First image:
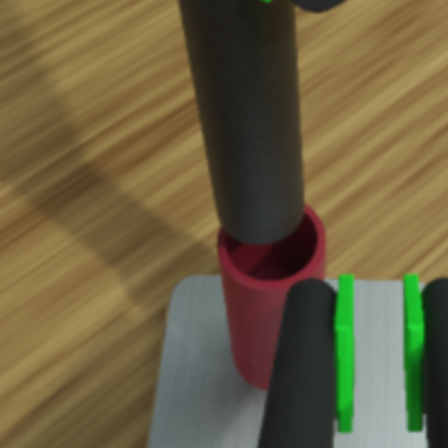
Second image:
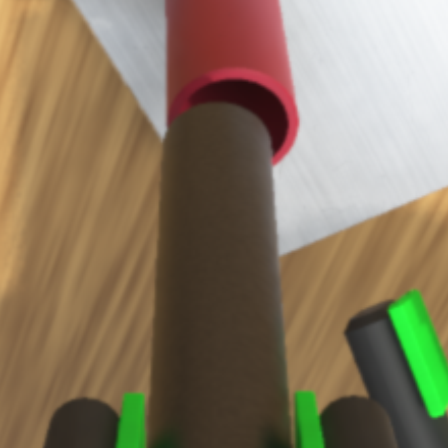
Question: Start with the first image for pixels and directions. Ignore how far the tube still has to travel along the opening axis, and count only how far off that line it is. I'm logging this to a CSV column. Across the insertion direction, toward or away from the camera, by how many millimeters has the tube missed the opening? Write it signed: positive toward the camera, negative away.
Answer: -3
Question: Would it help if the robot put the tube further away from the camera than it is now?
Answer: No
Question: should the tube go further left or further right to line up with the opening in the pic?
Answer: further right
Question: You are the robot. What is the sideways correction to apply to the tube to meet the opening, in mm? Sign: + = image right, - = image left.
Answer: +2 mm
